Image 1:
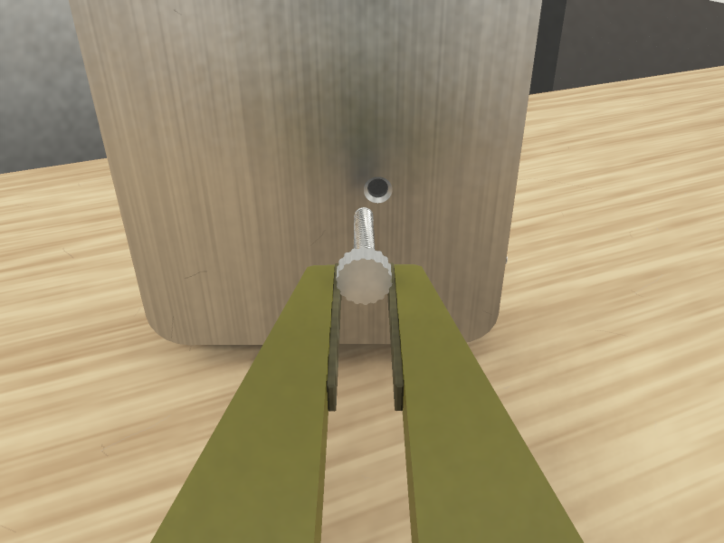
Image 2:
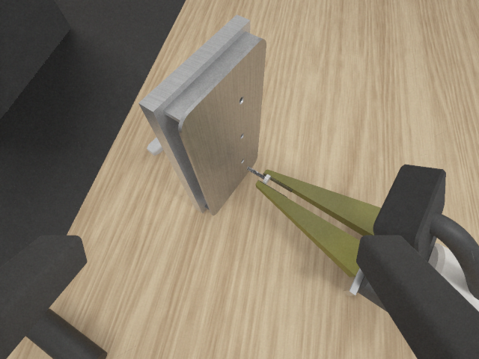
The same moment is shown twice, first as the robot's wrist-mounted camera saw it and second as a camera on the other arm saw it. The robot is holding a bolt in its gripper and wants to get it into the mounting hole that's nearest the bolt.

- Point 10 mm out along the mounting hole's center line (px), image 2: (251,165)
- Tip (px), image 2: (247,167)
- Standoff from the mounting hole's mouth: 8.0 mm
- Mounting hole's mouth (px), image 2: (242,160)
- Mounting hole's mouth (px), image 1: (377,190)
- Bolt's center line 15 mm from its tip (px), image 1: (364,253)

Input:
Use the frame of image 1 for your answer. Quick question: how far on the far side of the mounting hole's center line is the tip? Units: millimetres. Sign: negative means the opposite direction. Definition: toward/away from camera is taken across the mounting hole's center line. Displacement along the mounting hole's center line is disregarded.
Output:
+1.9

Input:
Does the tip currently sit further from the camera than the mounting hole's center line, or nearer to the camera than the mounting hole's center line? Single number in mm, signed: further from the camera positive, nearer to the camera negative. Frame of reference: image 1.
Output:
+1.9
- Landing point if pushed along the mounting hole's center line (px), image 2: (241,163)

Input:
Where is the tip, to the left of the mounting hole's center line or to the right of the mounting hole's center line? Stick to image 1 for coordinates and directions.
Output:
Left
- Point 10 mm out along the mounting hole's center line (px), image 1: (379,211)
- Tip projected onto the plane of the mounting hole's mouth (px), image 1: (363,198)
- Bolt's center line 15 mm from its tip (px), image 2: (260,175)

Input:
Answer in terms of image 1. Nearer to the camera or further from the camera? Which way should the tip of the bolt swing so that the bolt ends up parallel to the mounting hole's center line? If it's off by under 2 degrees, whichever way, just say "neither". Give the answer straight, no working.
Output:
neither
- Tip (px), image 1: (363,215)

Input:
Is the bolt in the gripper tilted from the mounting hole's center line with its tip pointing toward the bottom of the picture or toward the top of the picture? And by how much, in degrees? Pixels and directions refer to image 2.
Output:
0 degrees
